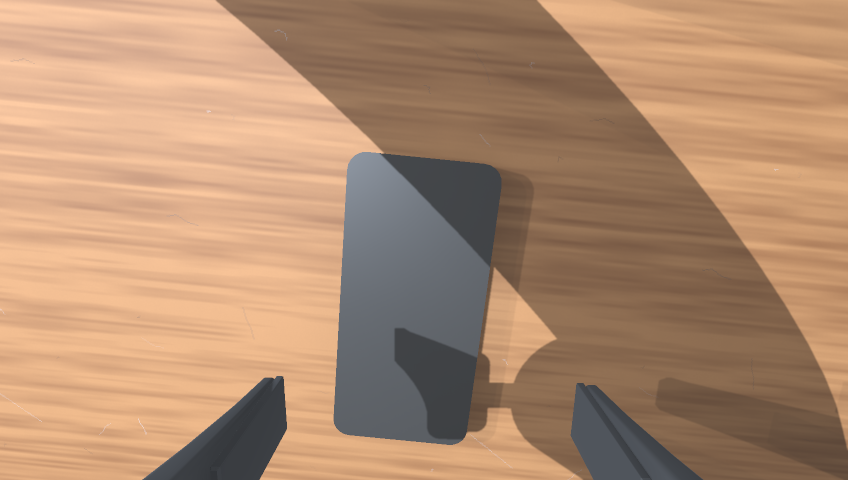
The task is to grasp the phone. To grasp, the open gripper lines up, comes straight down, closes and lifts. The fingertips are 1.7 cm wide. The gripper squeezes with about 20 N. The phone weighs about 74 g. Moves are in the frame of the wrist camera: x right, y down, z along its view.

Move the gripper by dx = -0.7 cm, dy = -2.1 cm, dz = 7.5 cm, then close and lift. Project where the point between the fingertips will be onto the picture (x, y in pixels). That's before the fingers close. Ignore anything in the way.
(412, 294)

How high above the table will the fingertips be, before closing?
0.5 cm

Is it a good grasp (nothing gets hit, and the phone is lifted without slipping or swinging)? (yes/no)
yes
